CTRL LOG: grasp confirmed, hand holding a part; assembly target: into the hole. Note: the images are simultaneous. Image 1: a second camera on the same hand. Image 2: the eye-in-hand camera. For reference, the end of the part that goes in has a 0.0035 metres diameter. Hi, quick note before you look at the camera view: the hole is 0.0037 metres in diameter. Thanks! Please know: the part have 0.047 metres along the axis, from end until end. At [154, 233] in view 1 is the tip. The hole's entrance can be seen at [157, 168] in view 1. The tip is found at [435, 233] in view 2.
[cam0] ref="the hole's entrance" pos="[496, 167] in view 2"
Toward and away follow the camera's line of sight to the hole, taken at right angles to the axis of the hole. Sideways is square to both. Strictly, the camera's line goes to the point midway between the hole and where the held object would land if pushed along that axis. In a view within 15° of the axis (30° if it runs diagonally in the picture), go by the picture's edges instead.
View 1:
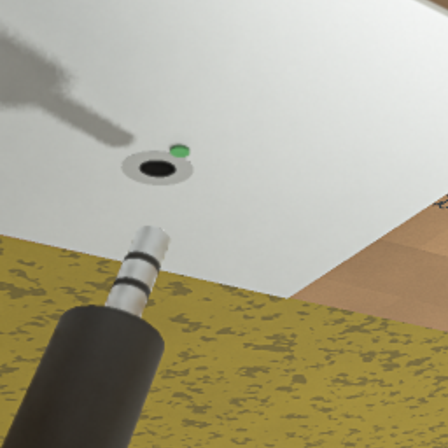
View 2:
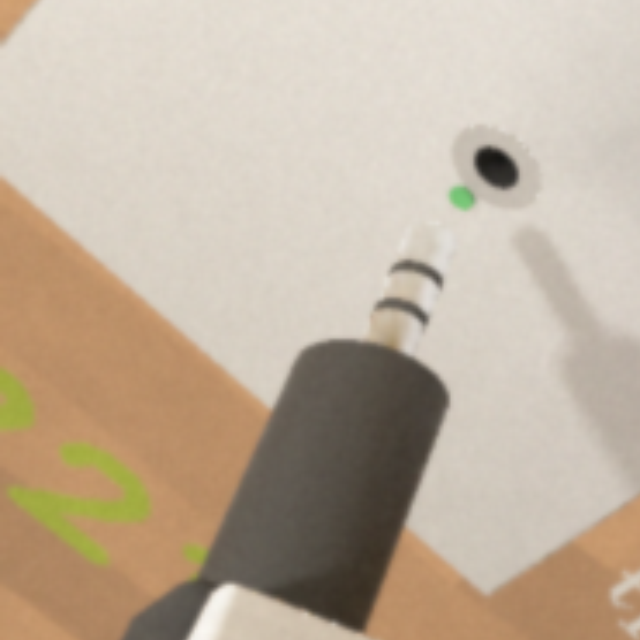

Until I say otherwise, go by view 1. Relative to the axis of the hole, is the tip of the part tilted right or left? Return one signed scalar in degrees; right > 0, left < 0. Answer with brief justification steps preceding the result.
Tip at [154, 233]
20 mm back along its center line: [92, 385]
If it were straight, that would be at [156, 408]
The difference has a component of 63.3 px left
At about 11.37 px/mm, that's 63.3 / 11.37 = 5.6 mm
Its back end leans asin(5.6 / 20) = 16° that way, so its tip points right
=> 16
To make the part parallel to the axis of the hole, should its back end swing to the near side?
no
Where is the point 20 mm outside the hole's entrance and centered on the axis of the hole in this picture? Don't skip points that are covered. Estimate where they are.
[159, 333]
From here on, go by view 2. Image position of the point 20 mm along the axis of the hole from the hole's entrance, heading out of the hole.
[334, 305]
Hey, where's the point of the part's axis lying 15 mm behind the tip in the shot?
[367, 396]
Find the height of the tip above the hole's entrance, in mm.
8.6
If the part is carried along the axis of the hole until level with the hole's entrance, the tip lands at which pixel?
[499, 177]
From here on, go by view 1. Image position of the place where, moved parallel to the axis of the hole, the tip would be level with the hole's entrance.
[154, 164]
